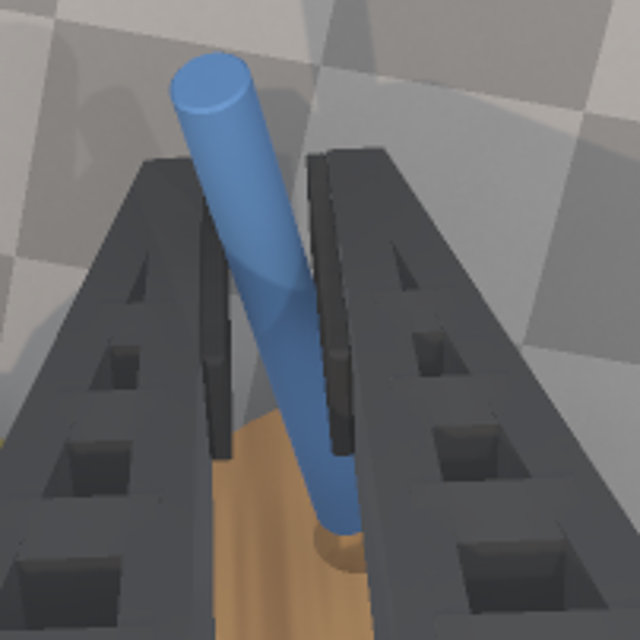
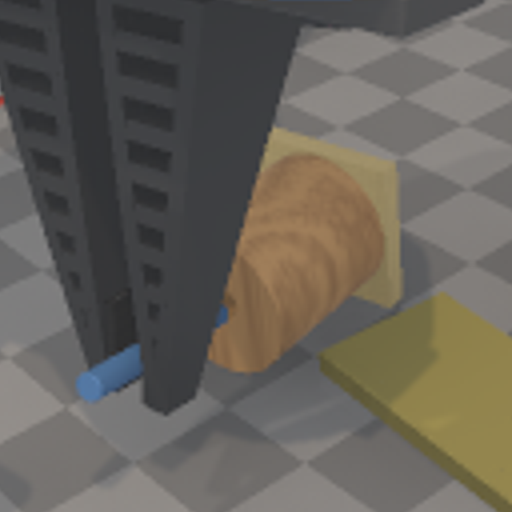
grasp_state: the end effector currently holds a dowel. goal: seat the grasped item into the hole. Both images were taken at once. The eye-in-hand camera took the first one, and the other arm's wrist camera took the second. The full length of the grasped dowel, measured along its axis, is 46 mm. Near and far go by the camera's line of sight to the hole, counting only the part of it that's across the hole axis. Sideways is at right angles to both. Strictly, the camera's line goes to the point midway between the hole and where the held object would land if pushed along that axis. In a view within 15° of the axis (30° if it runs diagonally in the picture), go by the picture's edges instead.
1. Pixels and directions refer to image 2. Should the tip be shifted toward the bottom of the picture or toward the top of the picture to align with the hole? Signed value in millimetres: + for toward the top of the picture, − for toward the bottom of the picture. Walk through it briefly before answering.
Tip at x=217, y=312, hole at x=223, y=302
Gap along the axis ≈ 2.8 mm
Pushed straight in, it lands at x=226, y=305
Its miss has a component of 4.0 px toward the bottom of the picture
Scale that way ≈ 5.09 px/mm
Offset = 4.0 / 5.09 = 0.8 mm
Answer: +0.8
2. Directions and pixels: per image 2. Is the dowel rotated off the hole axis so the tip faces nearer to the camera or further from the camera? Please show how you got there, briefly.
If it were straight, the dowel would be seen about 54° from end-on
It's seen about 33° from end-on
Its rear end leans 54 - 33 = 21° nearer to the camera, so its tip points further from the camera
Answer: Further
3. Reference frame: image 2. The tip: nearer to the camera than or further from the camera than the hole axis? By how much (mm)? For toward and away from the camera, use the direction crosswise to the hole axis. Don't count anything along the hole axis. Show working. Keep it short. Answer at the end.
Image 2: tip at x=217, y=312, hole at x=223, y=302
Image 1: tip at x=347, y=504, hole at x=356, y=539
Let g be the gap along the axis, d the offset away from image 2's camera, and s the offset downward in image 2
s ≈ 0.8 mm
In image 2 it looks 2.2 mm out along the axis: 0.8 g + 0.6 d = 2.2
In image 1 it looks -0.7 mm across the axis (right is positive): 0.64 d - 0.77 s = -0.7
Solving: g = 2.8 mm, d = -0.1 mm
Answer: 0.1 mm nearer
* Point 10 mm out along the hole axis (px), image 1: x=354, y=429
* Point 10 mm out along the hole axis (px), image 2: x=191, y=328
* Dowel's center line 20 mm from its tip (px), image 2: x=166, y=342
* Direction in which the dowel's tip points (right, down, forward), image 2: [0.34, -0.18, 0.92]
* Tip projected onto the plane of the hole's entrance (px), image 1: x=347, y=534
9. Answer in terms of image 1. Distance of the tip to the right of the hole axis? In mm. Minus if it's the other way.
-0.7
